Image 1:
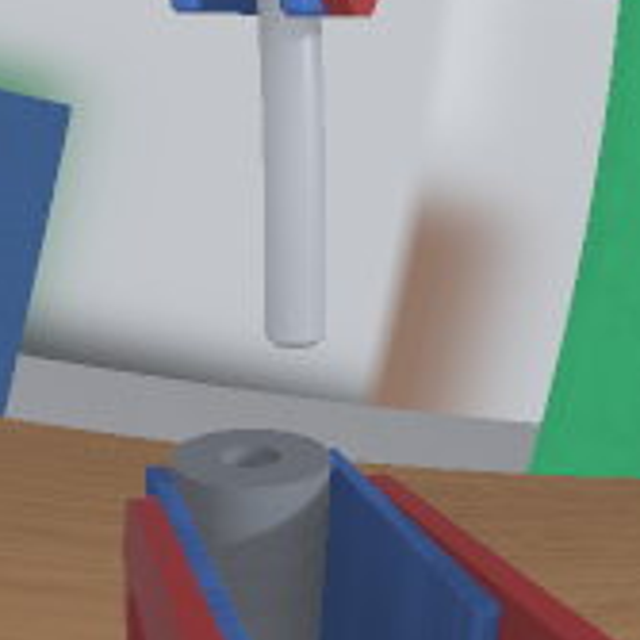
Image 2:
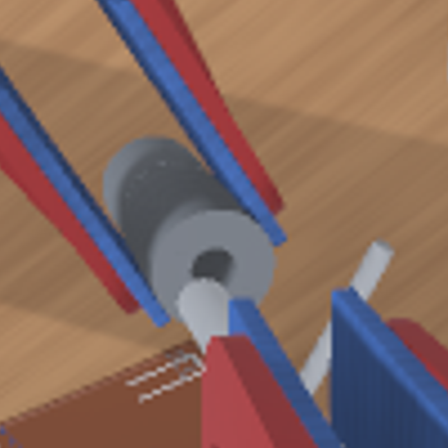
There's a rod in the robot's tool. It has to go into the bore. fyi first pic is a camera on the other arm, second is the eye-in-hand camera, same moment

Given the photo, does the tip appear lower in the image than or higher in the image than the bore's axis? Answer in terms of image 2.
Higher

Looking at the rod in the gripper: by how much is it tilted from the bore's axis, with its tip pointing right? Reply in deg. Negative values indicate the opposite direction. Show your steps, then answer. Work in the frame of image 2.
Tip at [200, 299]
10 mm back along its center line: [224, 335]
If it were straight, that would be at [225, 337]
The difference has a component of 0.6 px left
At about 10.26 px/mm, that's 0.6 / 10.26 = 0.1 mm
Its rear end leans asin(0.1 / 10) = 1° that way, so its tip points right
Answer: +1

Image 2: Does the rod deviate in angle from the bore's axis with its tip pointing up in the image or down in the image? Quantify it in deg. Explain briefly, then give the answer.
Tip at [200, 299]
10 mm back along its center line: [224, 335]
If it were straight, that would be at [225, 337]
The difference has a component of 2.4 px up in the image
At about 9.51 px/mm, that's 2.4 / 9.51 = 0.3 mm
Its rear end leans asin(0.3 / 10) = 2° that way, so its tip points down in the image
Answer: Down, 2 degrees

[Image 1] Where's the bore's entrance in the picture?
[250, 456]

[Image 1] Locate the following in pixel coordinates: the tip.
[295, 342]

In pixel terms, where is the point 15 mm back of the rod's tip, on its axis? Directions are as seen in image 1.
[294, 163]

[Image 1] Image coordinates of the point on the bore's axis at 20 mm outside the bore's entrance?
[251, 234]

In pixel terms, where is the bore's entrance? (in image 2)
[214, 270]

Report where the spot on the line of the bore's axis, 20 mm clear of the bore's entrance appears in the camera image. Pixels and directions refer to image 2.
[264, 339]

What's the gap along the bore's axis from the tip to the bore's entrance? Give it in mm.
11.1 mm

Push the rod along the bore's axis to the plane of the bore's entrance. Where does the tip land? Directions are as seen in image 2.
[177, 263]

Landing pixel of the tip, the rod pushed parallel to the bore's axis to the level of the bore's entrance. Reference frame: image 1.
[292, 466]
